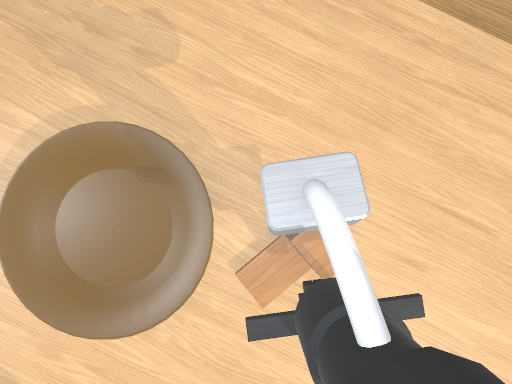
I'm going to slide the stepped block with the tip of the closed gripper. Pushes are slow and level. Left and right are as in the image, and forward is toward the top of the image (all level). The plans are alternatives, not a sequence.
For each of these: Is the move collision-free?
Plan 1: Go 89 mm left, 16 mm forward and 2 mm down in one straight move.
Yes.
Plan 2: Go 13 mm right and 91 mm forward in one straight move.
No.
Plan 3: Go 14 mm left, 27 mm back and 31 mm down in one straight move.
Yes.
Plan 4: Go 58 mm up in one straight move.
Yes.
